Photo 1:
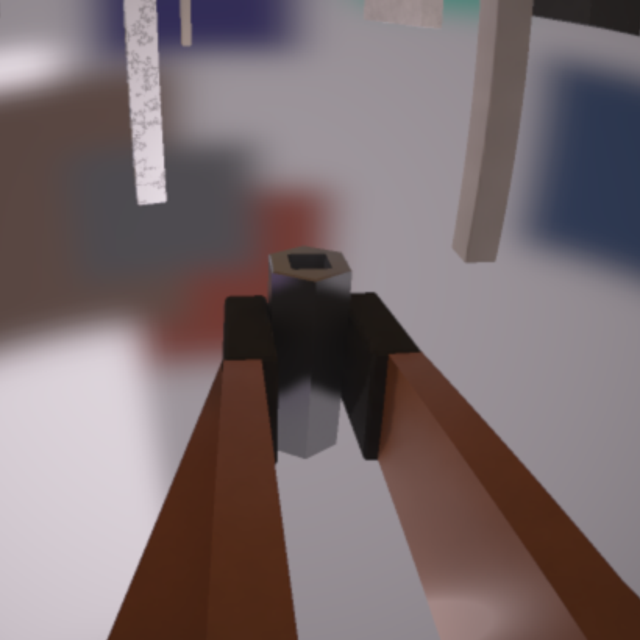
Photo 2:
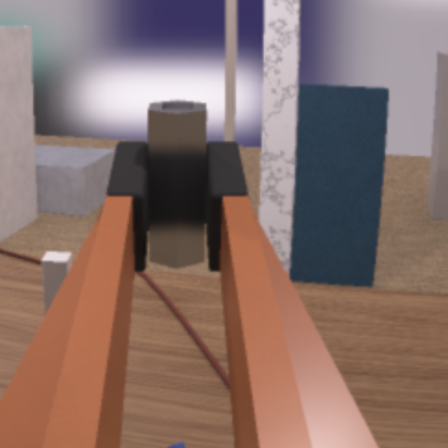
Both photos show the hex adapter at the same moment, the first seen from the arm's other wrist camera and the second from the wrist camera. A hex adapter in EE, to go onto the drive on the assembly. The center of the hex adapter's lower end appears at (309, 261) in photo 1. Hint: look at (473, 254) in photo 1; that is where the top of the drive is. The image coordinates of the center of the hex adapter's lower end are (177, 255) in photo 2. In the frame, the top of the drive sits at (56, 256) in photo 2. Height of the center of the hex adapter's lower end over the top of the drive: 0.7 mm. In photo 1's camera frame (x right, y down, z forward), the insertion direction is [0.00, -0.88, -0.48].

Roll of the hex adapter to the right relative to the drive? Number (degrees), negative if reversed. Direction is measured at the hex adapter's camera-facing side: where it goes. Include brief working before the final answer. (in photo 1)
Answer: Across its leading end, its midline runs from (270, 262) to (347, 260)
Matched to the drive, that would run from (270, 262) to (347, 259)
So it's rolled about 2° to the left
Answer: -2
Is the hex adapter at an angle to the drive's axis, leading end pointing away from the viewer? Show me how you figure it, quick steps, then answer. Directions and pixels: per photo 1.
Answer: Leading end at (309, 261)
30 mm back along its center line: (302, 405)
If it were straight, that would be at (300, 397)
The difference has a component of 7.9 px toward the viewer
At about 3.48 px/mm, that's 7.9 / 3.48 = 2.3 mm
Its rear end leans asin(2.3 / 30) = 4° that way, so its leading end points away from the viewer
Answer: yes
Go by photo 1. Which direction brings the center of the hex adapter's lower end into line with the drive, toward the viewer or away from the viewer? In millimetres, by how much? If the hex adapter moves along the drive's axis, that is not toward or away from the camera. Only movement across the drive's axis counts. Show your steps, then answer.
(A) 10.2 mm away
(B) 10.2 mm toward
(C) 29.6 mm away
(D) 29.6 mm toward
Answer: Photo 1: leading end at (309, 261), drive at (473, 254)
Photo 2: leading end at (177, 255), drive at (56, 256)
Let g be the gap along the axis, d the offset away from photo 1's camera, and s the offset to the right in photo 1
s ≈ -28.0 mm
In photo 1 it looks 6.4 mm out along the axis: 0.91 g - 0.4 d - 0.06 s = 6.4
In photo 2 it looks -1.5 mm out along the axis: 0.93 g + 0.35 d - 0.05 s = -1.5
Solving: g = 0.7 mm, d = -10.2 mm
Answer: A
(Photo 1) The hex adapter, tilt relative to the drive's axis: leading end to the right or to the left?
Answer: left
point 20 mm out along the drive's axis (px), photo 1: (453, 346)
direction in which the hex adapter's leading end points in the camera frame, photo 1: [-0.01, -0.91, -0.40]
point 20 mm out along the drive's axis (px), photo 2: (52, 178)
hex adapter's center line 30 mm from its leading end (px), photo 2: (177, 137)
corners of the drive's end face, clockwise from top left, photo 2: (47, 251), (71, 252), (66, 261), (41, 260)
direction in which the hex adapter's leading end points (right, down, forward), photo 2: [0.00, 0.96, 0.28]
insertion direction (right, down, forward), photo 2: [0.00, 0.98, 0.20]
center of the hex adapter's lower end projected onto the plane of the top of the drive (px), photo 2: (177, 258)
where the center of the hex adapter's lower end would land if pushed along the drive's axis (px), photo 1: (309, 257)
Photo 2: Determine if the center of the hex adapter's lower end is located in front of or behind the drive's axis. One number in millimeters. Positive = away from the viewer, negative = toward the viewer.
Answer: -3.2
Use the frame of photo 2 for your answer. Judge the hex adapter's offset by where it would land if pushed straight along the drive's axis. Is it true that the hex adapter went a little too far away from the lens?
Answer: No
